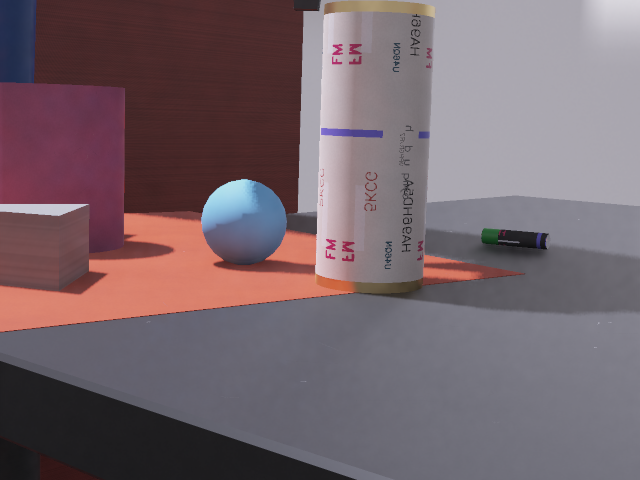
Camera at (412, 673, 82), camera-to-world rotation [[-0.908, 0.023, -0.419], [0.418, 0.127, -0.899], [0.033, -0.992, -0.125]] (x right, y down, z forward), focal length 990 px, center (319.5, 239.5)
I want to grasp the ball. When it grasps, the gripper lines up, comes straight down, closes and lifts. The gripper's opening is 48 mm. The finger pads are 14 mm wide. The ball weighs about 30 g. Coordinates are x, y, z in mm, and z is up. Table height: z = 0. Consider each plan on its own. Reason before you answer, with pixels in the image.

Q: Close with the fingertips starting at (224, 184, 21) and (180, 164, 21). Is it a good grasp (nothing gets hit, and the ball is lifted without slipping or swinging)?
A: Open fingertips: (253, 227) and (313, 221)
Their height above the table: 21 mm
Way in: a finger hits the ball at (245, 183).
Answer: No

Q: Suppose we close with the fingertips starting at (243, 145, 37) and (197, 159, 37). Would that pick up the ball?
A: Open fingertips: (197, 192) and (283, 194)
Their height above the table: 37 mm
Way in: clear.
The fingers overlap it by 5 mm from their tips.
They meet a corner or a slope.
That's too steep for friction to hold.
Answer: No.
